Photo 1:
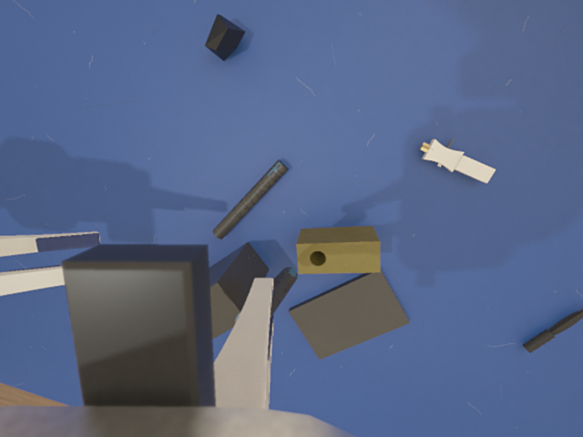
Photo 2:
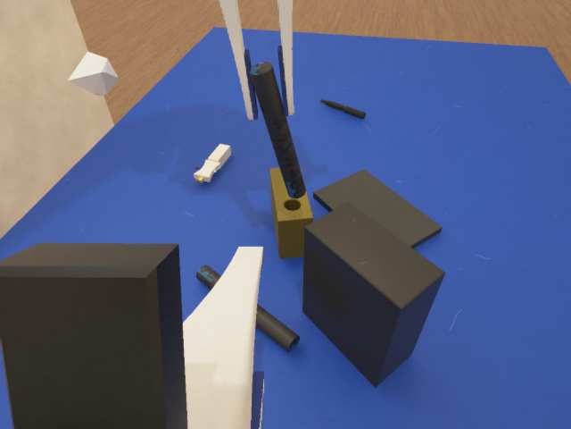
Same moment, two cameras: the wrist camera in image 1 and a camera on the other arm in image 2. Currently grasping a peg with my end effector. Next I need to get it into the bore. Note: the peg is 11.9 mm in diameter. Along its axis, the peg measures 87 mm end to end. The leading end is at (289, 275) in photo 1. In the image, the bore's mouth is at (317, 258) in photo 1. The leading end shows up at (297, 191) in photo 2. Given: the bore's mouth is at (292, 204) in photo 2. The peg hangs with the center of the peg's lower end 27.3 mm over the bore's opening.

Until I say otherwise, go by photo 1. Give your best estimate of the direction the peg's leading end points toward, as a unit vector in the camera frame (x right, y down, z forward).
[0.19, -0.06, 0.98]
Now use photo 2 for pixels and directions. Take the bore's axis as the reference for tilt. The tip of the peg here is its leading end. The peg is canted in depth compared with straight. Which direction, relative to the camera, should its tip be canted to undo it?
Toward the camera
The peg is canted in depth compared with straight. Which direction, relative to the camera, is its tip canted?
Away from the camera
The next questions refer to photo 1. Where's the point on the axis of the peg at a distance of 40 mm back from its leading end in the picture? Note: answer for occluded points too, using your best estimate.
(275, 292)
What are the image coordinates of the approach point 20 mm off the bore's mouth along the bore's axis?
(316, 270)
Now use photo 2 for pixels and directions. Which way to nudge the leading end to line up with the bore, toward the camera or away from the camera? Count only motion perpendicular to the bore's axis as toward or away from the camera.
Away
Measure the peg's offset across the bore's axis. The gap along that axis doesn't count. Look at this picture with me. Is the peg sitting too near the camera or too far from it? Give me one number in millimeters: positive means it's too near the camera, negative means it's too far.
+18.4 mm
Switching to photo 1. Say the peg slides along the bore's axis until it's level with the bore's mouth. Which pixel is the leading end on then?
(293, 260)
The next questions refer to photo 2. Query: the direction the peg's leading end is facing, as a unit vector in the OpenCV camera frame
[0.23, 0.66, 0.72]
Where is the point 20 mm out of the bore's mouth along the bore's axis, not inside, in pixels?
(292, 182)
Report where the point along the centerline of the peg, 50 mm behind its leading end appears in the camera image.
(278, 129)
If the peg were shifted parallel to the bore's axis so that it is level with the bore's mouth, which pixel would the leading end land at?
(296, 222)
